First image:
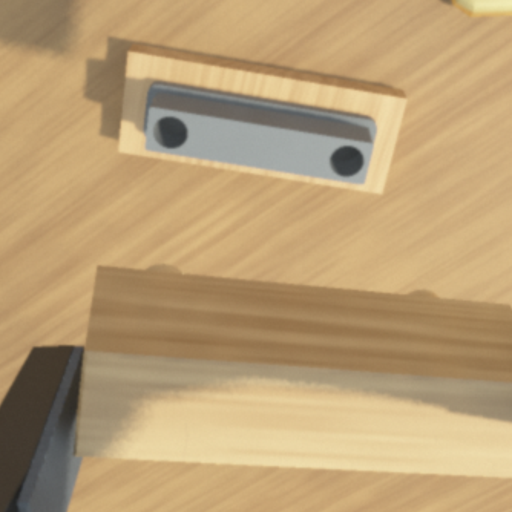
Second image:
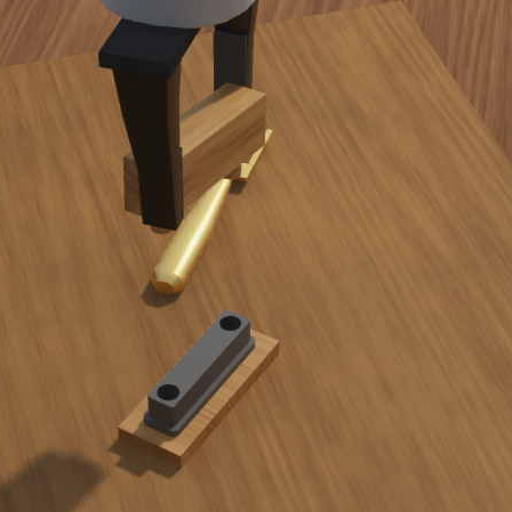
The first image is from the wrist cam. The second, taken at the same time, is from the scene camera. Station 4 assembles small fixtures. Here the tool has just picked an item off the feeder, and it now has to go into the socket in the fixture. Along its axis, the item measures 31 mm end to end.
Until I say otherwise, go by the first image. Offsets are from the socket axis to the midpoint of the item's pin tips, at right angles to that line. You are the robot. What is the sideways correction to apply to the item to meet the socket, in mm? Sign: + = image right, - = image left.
-7 mm

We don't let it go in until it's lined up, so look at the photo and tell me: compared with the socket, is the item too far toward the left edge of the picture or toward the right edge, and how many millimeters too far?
Toward the right edge, 7 mm

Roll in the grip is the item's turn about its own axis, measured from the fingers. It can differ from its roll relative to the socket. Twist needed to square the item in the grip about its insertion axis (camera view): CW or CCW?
CCW

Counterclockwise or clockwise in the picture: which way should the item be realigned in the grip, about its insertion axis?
counterclockwise

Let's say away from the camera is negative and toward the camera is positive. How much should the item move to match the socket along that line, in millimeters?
-3 mm

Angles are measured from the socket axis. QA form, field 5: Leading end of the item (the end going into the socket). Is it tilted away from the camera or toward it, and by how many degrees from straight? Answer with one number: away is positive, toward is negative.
1.9°

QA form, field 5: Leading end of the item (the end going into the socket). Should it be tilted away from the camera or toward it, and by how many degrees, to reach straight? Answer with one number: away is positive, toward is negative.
-1.9°

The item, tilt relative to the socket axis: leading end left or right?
Left

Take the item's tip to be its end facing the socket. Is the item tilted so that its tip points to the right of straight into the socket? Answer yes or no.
no
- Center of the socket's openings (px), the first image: (259, 147)
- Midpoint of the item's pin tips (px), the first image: (294, 296)
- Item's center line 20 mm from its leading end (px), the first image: (314, 370)
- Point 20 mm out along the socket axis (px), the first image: (257, 183)
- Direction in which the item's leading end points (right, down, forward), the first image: [-0.13, -0.42, 0.90]
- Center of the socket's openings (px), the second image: (200, 357)
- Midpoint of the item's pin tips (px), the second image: (196, 201)
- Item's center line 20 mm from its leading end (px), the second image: (196, 151)
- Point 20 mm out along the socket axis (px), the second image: (199, 318)
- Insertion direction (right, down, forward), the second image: [0.04, 0.74, 0.67]
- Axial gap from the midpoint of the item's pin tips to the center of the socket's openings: 69 mm
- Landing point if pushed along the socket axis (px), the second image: (199, 342)
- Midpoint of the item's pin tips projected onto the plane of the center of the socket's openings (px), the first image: (289, 135)
